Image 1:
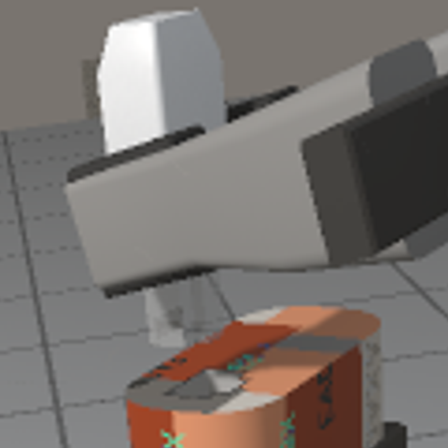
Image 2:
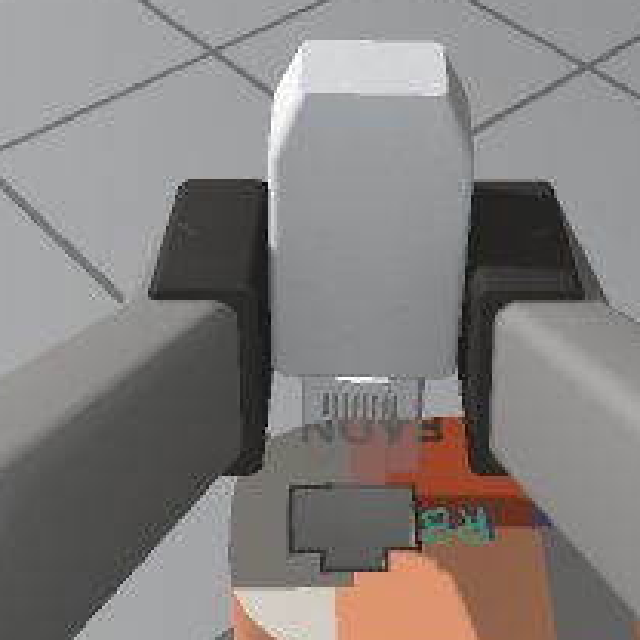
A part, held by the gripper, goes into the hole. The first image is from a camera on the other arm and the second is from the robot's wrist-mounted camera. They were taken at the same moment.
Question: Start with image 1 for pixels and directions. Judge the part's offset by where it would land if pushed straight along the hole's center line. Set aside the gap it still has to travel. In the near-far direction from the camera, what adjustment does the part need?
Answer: Move it nearer the camera.
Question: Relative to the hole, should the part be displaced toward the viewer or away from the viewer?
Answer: Toward the viewer
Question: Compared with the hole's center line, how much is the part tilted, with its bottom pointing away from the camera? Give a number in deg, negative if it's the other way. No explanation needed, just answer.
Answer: -2
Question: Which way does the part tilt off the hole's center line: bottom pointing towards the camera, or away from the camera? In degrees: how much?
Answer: Towards, 2 degrees
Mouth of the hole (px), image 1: (206, 383)
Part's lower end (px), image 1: (187, 337)
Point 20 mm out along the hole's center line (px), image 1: (196, 255)
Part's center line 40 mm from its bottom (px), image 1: (159, 60)
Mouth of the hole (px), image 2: (353, 517)
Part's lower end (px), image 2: (359, 446)
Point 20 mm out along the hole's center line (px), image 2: (354, 381)
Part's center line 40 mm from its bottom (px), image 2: (371, 121)
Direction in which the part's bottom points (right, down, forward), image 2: [-0.03, 0.84, 0.55]
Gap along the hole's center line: 6.9 mm
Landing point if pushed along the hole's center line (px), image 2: (359, 491)
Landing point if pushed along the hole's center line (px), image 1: (191, 380)
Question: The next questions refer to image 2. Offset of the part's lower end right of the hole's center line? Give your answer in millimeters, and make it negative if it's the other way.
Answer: 0.6
